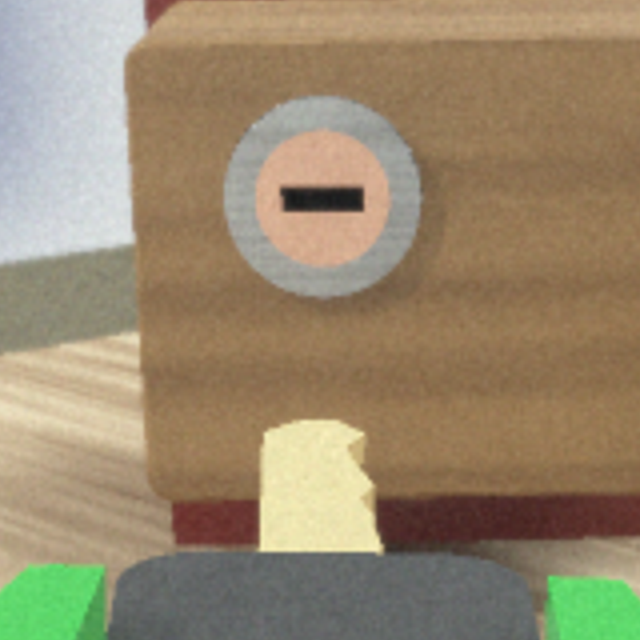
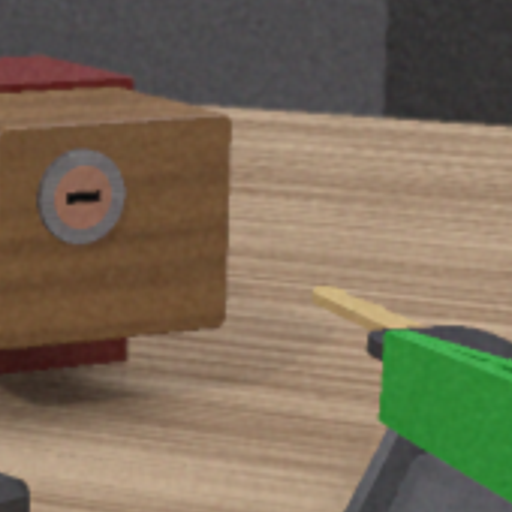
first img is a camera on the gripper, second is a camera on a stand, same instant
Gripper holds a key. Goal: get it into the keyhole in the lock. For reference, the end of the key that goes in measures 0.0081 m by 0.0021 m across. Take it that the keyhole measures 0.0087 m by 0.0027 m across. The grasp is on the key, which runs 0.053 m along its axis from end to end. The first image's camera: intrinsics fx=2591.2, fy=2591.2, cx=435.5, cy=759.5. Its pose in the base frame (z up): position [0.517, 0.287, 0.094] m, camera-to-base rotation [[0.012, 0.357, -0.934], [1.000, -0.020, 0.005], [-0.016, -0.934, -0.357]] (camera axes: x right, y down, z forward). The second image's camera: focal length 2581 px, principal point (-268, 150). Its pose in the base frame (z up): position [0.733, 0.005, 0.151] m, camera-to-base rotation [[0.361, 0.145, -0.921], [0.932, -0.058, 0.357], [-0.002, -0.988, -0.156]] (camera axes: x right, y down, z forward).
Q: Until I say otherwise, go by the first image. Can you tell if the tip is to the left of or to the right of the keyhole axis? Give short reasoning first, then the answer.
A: Tip at (319, 433), keyhole at (322, 199)
Gap along the axis ≈ 88.0 mm
Pushed straight in, it lands at (344, 234)
Its miss has a component of 21.5 px right
Scale that way ≈ 9.5 px/mm
Offset = 21.5 / 9.5 = 2.3 mm
Final answer: right

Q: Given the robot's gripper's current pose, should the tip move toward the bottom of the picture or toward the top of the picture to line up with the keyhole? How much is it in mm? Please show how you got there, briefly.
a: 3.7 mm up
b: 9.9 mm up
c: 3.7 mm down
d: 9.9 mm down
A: Tip at (319, 433), keyhole at (322, 199)
Gap along the axis ≈ 88.0 mm
Pushed straight in, it lands at (344, 234)
Its miss has a component of 35.5 px toward the bottom of the picture
Scale that way ≈ 9.58 px/mm
Offset = 35.5 / 9.58 = 3.7 mm
Final answer: a

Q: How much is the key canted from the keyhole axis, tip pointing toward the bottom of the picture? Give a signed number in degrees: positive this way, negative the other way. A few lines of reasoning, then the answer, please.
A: Tip at (319, 433)
30 mm back along its center line: (322, 587)
If it were straight, that would be at (304, 547)
The difference has a component of 40.7 px toward the bottom of the picture
At about 15.2 px/mm, that's 40.7 / 15.2 = 2.7 mm
Its tail end leans asin(2.7 / 30) = 5° that way, so its tip points toward the top of the picture
Final answer: -5

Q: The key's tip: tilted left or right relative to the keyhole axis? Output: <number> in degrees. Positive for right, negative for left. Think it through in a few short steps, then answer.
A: Tip at (319, 433)
30 mm back along its center line: (322, 587)
If it were straight, that would be at (304, 547)
The difference has a component of 16.8 px right
At about 15.83 px/mm, that's 16.8 / 15.83 = 1.1 mm
Its tail end leans asin(1.1 / 30) = 2° that way, so its tip points left
Final answer: -2
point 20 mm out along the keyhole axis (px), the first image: (316, 230)
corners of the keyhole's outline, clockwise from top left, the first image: (280, 186), (363, 185), (364, 211), (281, 212)
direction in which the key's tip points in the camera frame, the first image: [-0.05, -0.44, 0.90]
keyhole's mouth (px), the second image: (83, 197)
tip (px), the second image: (320, 291)
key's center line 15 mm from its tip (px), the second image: (369, 314)
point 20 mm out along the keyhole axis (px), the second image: (128, 212)
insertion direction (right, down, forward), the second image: [-0.36, -0.15, 0.92]
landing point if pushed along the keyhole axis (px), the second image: (91, 213)

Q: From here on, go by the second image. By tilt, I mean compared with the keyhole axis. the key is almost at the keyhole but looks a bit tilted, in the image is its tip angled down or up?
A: its tip is angled up.

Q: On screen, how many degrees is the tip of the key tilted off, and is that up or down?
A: 4°, up

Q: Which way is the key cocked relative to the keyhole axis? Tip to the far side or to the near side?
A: near side

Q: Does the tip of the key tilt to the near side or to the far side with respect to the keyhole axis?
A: near side
